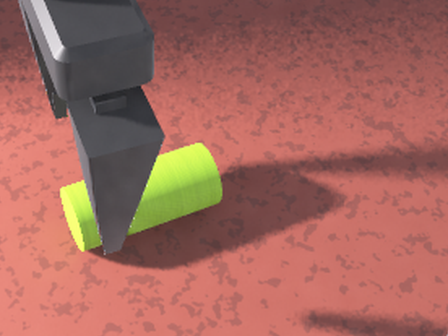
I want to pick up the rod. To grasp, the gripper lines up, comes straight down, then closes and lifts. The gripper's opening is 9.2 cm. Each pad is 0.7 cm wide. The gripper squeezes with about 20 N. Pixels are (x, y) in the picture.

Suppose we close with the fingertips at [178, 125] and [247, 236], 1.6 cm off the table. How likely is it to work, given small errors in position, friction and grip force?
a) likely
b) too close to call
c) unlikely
b
